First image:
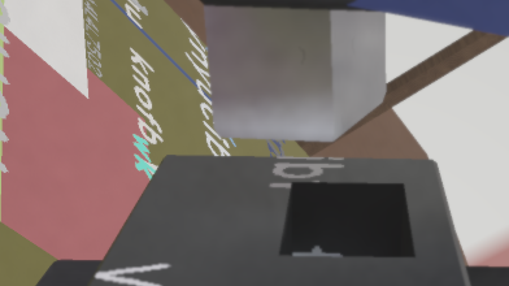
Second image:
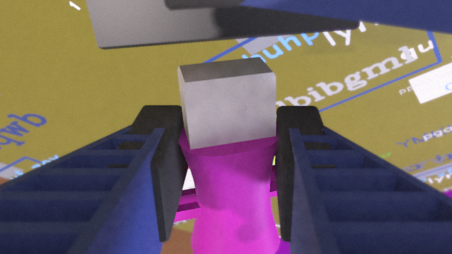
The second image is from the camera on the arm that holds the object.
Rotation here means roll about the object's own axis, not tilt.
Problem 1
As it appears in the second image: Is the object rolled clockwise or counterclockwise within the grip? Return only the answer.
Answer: Counterclockwise
